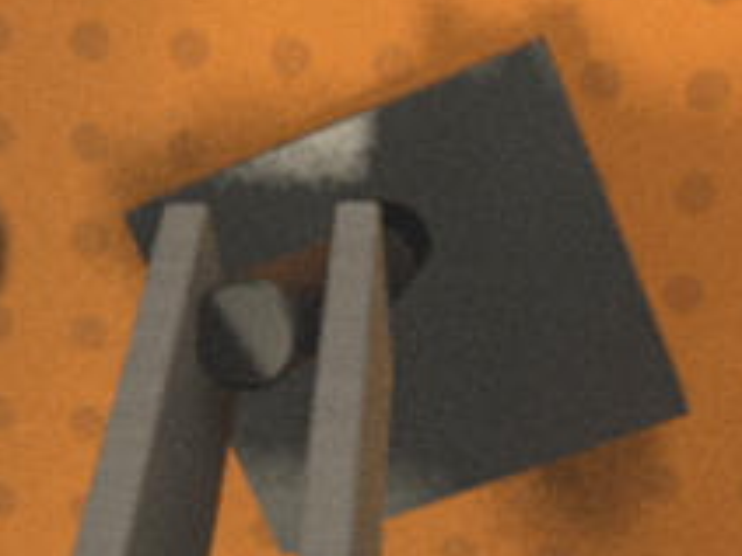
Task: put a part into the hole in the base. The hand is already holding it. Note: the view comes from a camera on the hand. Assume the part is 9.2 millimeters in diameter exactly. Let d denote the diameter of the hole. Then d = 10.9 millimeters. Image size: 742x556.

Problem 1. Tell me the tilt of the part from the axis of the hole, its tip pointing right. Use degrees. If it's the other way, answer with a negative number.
6

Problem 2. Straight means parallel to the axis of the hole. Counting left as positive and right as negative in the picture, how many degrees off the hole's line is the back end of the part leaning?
6°

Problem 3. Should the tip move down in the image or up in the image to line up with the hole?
down

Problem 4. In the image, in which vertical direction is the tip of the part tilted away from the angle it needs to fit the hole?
Down

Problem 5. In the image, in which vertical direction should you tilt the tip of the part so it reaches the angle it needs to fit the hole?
Up

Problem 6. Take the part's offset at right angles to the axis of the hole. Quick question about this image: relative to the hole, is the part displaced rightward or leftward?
It's displaced rightward.

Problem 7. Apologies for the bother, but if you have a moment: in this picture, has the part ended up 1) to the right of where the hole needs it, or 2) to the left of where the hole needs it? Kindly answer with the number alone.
1

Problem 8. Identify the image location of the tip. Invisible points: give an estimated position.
(375, 265)

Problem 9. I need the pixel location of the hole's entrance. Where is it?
(386, 245)

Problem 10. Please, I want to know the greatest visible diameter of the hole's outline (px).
88 px

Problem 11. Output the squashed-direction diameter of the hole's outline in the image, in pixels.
84 px

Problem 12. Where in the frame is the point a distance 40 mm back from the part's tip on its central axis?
(246, 333)

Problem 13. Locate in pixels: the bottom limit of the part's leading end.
(374, 300)

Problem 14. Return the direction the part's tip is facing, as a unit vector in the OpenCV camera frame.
[0.20, -0.10, 0.98]

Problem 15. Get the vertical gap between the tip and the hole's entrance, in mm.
14.3 mm

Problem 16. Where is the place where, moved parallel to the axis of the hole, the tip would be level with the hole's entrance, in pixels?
(392, 237)

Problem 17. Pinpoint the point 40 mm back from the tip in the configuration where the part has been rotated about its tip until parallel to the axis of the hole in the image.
(297, 387)

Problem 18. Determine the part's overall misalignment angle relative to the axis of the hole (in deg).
8°
